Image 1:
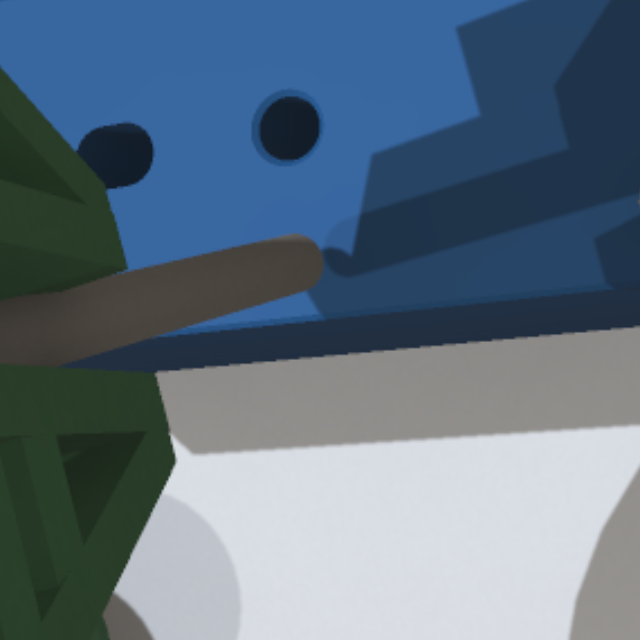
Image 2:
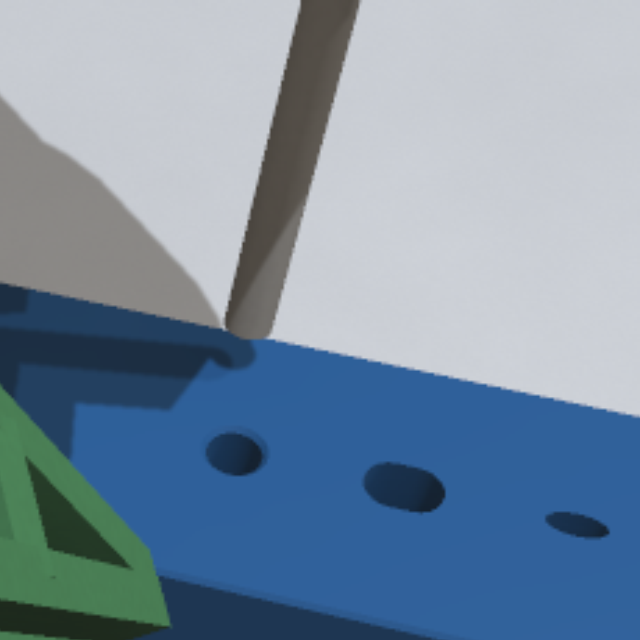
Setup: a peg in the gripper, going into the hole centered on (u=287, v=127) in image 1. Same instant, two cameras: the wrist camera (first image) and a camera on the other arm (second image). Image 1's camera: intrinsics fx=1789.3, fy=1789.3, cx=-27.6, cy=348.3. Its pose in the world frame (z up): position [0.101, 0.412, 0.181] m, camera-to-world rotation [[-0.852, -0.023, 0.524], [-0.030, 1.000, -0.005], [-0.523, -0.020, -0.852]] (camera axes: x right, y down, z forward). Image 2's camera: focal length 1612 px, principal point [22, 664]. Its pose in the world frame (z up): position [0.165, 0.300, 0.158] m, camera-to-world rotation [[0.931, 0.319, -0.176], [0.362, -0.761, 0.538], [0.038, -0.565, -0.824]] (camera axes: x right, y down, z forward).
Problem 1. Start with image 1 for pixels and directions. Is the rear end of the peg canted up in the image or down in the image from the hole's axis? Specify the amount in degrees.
down, 9 degrees
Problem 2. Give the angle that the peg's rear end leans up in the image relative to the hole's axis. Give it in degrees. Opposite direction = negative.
-9
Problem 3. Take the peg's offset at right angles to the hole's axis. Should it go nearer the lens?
No
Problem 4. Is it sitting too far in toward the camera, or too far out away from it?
Too far in toward the camera
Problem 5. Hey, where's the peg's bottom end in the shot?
[295, 263]
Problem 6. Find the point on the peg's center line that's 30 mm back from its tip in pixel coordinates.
[96, 316]
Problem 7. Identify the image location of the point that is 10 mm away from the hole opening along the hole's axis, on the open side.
[233, 109]
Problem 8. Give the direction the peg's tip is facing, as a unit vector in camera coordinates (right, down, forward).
[0.53, -0.14, 0.83]
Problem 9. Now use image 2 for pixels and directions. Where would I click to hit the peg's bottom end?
[247, 325]
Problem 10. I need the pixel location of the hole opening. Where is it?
[235, 450]
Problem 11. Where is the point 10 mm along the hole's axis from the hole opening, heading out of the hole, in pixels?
[253, 366]
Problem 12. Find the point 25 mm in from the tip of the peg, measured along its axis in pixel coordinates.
[318, 50]
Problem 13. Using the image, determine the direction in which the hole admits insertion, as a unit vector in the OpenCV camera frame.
[-0.04, 0.57, 0.82]
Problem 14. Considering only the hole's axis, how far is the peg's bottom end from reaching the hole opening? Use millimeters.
4.3 mm
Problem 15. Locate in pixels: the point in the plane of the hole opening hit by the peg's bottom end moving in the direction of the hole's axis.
[240, 361]
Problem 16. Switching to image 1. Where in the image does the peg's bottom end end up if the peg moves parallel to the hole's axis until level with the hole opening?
[317, 266]
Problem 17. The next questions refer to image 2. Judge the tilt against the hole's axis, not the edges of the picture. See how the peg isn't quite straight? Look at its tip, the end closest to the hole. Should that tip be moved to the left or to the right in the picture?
Right
